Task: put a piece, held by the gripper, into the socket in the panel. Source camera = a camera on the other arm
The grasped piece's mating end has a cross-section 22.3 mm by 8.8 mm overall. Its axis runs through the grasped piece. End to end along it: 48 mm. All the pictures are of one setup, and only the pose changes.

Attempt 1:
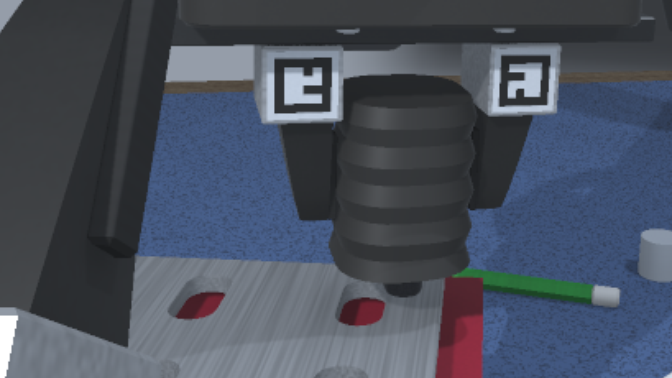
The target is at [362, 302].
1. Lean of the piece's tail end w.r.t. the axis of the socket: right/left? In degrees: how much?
0.0 degrees
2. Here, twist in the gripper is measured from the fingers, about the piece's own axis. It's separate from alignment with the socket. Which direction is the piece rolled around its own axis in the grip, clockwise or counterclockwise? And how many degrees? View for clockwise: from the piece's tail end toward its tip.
0.0 degrees
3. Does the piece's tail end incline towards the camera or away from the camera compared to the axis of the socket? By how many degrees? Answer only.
0.0 degrees
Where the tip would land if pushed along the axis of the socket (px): [396, 303]
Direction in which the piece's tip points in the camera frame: [-0.06, 0.98, 0.21]

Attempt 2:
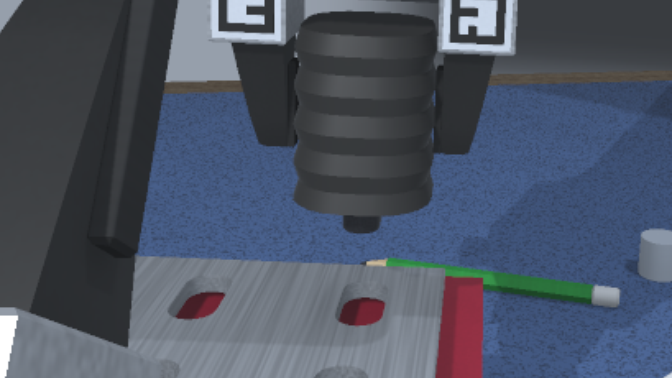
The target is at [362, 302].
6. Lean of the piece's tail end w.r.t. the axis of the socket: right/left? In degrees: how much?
0.0 degrees
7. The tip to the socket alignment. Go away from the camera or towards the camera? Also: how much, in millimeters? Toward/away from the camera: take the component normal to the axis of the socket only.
0.0 mm
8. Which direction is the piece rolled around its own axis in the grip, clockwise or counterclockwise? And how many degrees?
0.0 degrees
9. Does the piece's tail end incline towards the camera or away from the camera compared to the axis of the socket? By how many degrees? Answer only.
0.0 degrees
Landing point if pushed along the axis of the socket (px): [362, 302]
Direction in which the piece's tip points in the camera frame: [-0.06, 0.98, 0.21]

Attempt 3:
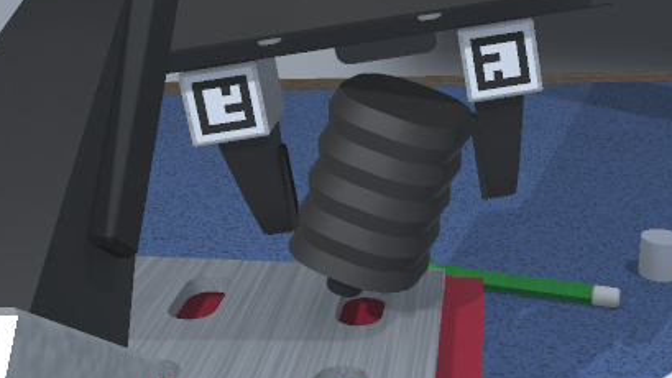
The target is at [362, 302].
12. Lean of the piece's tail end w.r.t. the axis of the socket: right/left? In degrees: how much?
Right, 14.3 degrees
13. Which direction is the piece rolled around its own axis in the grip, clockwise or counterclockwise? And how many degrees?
Clockwise, 16.9 degrees
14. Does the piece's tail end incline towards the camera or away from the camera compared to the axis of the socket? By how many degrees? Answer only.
Towards, 2.9 degrees
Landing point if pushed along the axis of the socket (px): [352, 301]
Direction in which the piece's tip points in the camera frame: [-0.31, 0.93, 0.21]

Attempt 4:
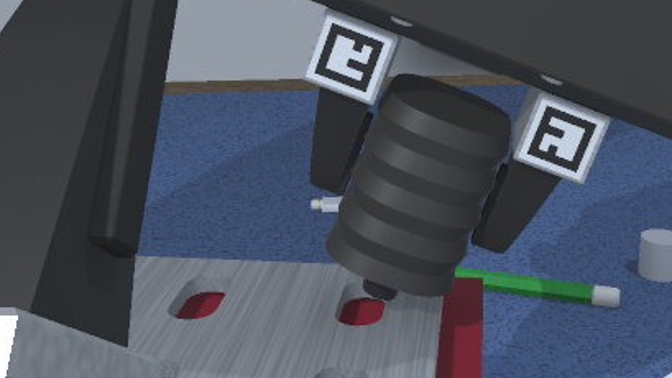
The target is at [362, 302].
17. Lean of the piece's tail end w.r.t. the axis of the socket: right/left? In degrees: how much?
Right, 18.3 degrees
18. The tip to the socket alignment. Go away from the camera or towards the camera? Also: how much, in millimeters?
Away, 1.6 mm
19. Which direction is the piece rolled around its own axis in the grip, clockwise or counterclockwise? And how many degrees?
0.0 degrees
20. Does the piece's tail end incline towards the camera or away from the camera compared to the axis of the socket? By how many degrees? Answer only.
Towards, 2.6 degrees
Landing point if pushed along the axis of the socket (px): [381, 304]
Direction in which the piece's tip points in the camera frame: [-0.37, 0.91, 0.20]

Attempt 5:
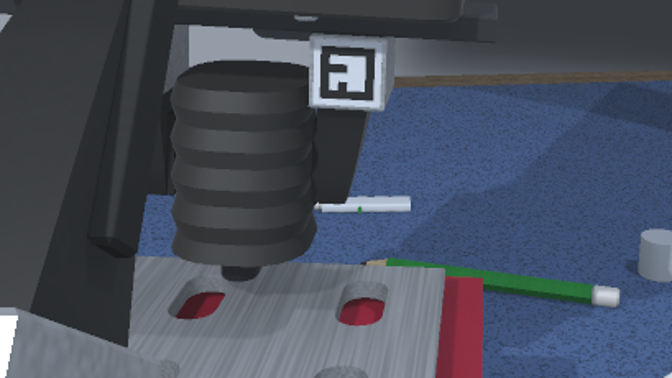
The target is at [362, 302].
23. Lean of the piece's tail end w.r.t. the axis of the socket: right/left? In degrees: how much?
Right, 0.6 degrees
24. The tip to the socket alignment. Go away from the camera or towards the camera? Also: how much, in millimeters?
Towards, 7.5 mm
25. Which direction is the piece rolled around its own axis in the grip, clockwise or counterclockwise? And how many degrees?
0.0 degrees
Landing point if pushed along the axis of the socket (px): [246, 293]
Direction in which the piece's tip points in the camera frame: [-0.07, 0.98, 0.21]

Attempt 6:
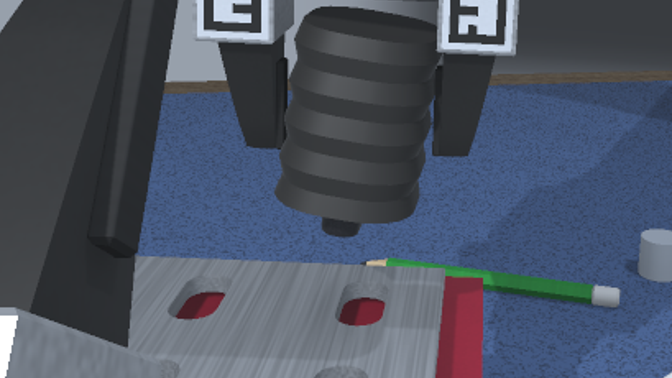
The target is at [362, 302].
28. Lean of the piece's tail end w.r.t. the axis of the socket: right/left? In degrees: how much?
Right, 6.7 degrees
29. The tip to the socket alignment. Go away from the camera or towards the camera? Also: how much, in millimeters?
Away, 4.8 mm
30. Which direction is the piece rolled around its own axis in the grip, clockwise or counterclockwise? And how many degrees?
Clockwise, 3.0 degrees
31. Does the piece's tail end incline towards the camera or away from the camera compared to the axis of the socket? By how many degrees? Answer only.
Towards, 1.4 degrees
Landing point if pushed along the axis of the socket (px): [343, 311]
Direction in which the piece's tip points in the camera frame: [-0.17, 0.96, 0.21]

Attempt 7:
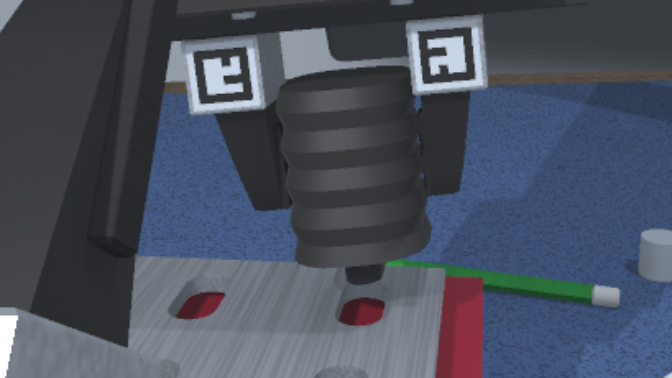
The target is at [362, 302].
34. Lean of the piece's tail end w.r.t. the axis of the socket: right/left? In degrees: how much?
Left, 7.6 degrees
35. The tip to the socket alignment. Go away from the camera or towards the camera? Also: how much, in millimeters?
Towards, 0.2 mm
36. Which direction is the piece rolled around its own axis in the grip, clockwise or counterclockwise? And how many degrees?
0.0 degrees
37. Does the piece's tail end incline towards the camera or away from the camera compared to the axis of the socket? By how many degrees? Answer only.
Away, 4.8 degrees
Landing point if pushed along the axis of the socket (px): [367, 301]
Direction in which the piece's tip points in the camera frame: [0.09, 0.99, 0.15]

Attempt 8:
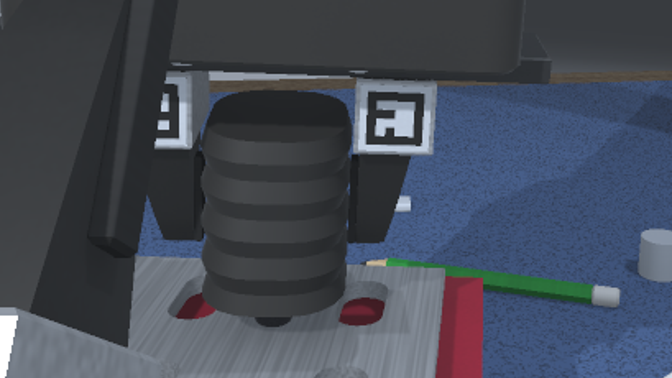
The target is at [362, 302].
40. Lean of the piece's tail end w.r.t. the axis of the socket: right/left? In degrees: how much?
Right, 0.9 degrees
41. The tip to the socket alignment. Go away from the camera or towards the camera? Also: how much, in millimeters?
Away, 4.8 mm
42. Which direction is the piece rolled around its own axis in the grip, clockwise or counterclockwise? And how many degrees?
0.0 degrees
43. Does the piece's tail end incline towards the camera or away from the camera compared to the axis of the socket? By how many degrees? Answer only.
Towards, 5.3 degrees
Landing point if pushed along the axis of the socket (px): [276, 313]
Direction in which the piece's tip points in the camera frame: [-0.09, 0.95, 0.29]
